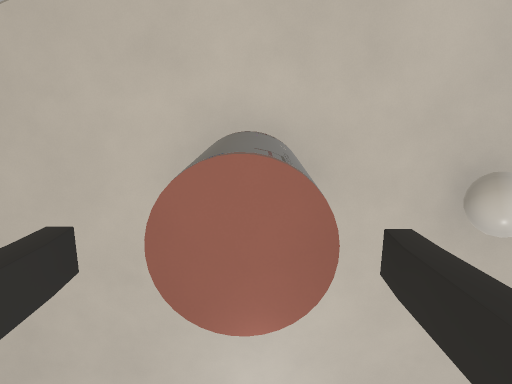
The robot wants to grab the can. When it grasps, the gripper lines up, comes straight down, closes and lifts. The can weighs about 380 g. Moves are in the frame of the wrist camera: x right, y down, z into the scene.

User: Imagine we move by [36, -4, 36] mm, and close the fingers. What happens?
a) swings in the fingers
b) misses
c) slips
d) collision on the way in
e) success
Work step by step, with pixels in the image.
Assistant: Open fingertips: [194, 229] and [432, 230]
Their height above the table: 82 mm
Way in: a finger hits the can at [155, 232].
Answer: d

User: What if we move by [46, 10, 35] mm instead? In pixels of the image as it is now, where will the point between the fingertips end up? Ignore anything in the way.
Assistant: [337, 261]

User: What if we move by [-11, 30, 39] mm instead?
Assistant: [211, 303]
